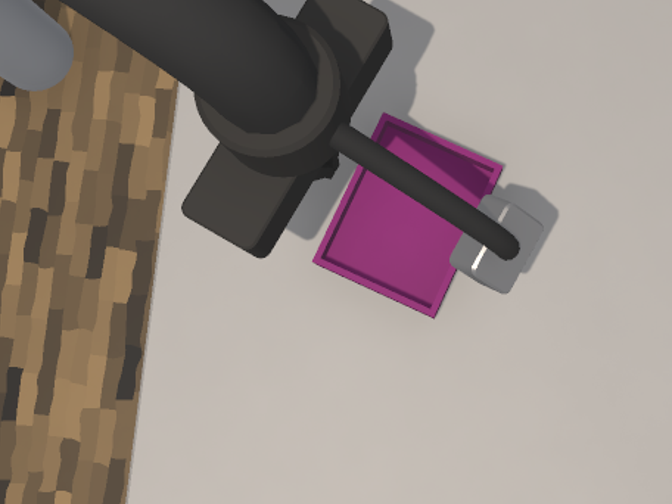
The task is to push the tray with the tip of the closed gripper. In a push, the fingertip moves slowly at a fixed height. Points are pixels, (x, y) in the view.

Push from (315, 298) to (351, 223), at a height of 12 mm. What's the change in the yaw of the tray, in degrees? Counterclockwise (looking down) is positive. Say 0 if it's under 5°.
-18
